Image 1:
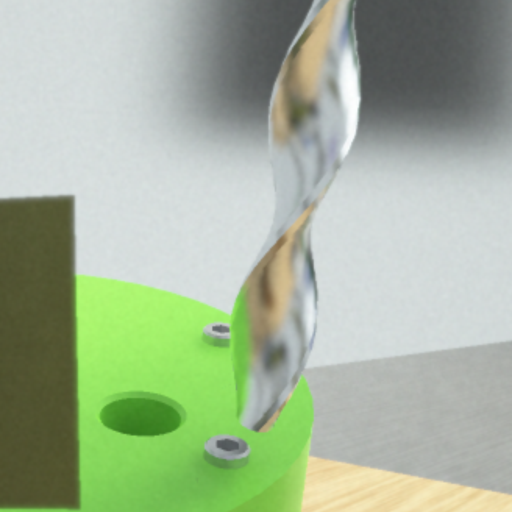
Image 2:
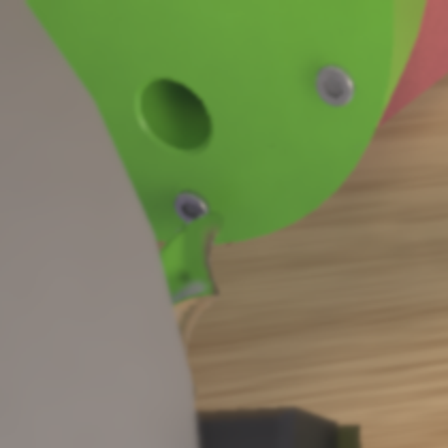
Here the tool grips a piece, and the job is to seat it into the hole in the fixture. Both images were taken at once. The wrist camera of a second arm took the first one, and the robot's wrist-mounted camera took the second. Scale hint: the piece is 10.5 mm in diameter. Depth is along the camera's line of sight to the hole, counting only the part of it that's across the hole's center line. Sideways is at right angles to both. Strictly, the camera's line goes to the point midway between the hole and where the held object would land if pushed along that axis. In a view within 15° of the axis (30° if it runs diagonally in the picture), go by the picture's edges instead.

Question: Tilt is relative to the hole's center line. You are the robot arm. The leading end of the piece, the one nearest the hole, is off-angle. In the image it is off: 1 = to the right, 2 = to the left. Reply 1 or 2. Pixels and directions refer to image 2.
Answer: 2
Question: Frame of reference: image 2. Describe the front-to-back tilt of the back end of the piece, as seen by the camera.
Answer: Leaning toward the camera
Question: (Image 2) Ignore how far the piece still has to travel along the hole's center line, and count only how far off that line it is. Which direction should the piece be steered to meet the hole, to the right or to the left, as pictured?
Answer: It should be steered to the left.
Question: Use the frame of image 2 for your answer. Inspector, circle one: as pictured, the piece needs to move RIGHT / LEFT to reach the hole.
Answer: Left
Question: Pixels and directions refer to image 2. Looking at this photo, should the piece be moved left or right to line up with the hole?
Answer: It should be moved left.
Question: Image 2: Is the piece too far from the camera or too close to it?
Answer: Too far from the camera, by 11.0 mm.
